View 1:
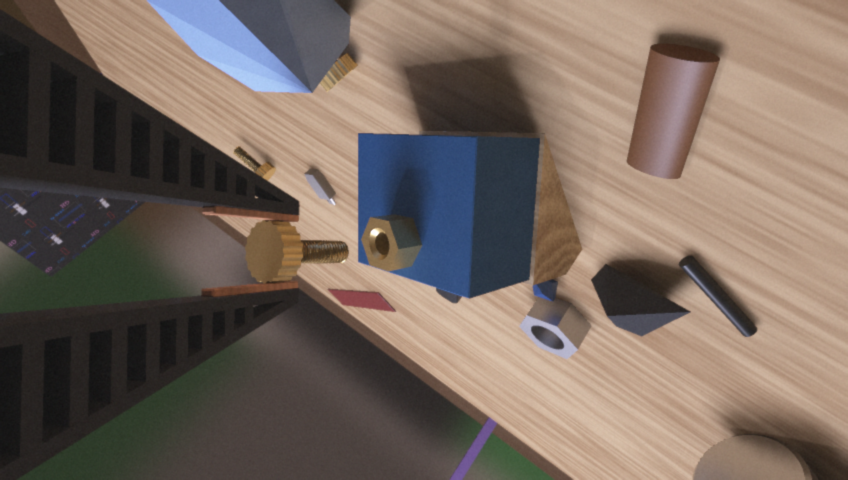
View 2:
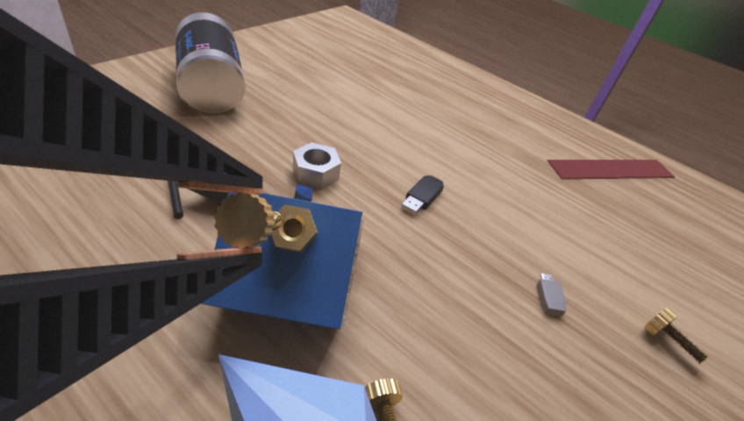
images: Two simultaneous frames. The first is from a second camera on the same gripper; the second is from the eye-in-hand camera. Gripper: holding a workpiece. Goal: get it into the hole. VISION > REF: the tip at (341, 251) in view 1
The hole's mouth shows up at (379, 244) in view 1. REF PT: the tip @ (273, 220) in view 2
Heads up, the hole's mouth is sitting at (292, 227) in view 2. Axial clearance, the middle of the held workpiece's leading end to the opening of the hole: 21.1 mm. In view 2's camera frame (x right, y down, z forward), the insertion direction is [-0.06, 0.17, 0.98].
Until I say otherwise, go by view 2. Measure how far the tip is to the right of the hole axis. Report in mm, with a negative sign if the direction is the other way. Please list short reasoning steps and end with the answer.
Tip at (273, 220), hole at (292, 227)
Gap along the axis ≈ 21.1 mm
Pushed straight in, it lands at (281, 227)
Its miss has a component of 11.2 px to the left
Scale that way ≈ 2.19 px/mm
Offset = 11.2 / 2.19 = 5.1 mm
So: -5.1

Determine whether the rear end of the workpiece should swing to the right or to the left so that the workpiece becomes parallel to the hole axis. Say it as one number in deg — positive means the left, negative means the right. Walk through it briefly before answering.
Tip at (273, 220)
30 mm back along its center line: (243, 220)
If it were straight, that would be at (258, 208)
The difference has a component of 15.4 px to the left
At about 2.94 px/mm, that's 15.4 / 2.94 = 5.2 mm
Its rear end leans asin(5.2 / 30) = 10° that way, so its tip points to the right
So: -10

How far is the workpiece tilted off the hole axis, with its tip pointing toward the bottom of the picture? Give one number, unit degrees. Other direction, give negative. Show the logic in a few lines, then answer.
Tip at (273, 220)
30 mm back along its center line: (243, 220)
If it were straight, that would be at (258, 208)
The difference has a component of 12.2 px toward the bottom of the picture
At about 2.87 px/mm, that's 12.2 / 2.87 = 4.3 mm
Its rear end leans asin(4.3 / 30) = 8° that way, so its tip points toward the top of the picture
So: -8
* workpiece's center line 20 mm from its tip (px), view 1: (296, 251)
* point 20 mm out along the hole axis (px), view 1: (335, 251)
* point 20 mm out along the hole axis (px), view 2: (286, 221)
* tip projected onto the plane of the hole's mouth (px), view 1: (387, 244)

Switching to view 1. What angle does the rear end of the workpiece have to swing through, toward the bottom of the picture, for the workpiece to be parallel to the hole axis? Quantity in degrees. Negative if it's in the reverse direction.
7
